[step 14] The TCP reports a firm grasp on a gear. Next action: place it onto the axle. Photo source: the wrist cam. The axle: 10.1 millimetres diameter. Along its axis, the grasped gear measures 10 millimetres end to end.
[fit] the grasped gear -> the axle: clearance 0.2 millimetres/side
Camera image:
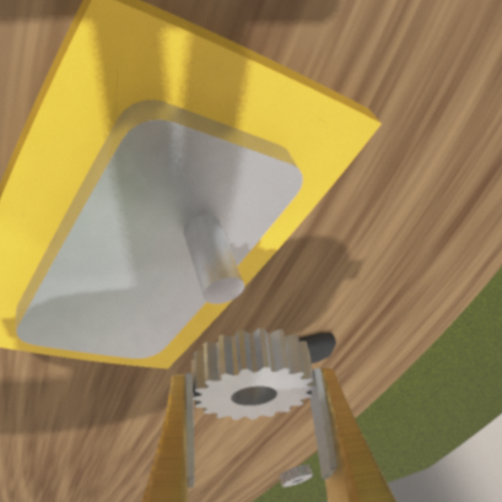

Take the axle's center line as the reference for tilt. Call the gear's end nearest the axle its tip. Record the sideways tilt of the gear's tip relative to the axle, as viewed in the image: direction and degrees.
Right, 11.6°
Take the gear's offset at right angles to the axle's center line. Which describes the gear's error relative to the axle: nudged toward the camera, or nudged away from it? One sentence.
It's nudged away from the camera.
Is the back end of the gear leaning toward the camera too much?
Yes
